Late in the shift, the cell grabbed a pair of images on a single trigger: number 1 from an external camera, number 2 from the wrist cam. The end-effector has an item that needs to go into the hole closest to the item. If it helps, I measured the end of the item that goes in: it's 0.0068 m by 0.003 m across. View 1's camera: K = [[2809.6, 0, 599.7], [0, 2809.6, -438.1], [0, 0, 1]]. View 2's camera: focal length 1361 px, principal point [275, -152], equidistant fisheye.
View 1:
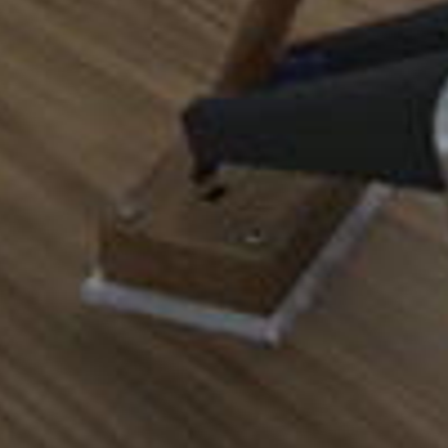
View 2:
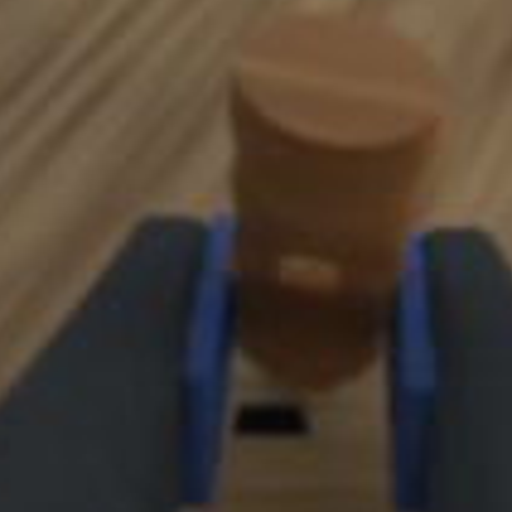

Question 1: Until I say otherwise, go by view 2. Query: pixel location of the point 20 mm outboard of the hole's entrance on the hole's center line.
[272, 292]

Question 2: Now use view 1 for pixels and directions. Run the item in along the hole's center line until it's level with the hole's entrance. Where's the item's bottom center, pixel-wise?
[201, 181]

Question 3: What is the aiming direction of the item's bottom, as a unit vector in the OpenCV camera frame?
[-0.37, 0.83, 0.42]

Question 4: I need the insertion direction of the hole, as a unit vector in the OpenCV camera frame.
[-0.02, 0.94, 0.34]

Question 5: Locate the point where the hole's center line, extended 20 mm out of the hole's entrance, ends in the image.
[214, 118]

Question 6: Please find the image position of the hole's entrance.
[216, 193]

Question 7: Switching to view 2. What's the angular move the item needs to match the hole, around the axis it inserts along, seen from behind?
15 degrees counterclockwise

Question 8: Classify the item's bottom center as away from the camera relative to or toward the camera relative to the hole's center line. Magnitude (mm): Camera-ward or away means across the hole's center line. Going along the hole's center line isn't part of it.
away, 5.7 mm

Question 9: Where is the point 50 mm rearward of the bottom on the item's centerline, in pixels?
[327, 174]

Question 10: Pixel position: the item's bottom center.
[301, 372]

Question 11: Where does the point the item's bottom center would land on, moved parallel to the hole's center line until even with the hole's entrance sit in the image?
[301, 377]

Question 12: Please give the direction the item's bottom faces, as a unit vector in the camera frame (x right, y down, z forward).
[-0.02, 0.62, 0.78]

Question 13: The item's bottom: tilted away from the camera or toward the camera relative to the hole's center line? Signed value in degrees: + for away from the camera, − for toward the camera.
+22

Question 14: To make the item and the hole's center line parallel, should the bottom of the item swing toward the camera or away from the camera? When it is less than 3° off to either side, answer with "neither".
toward

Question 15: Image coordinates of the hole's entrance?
[270, 420]

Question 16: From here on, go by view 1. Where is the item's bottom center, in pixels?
[201, 178]

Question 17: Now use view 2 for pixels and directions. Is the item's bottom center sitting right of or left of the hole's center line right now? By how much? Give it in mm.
right, 3.1 mm

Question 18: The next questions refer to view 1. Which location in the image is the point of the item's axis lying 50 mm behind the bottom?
[269, 16]
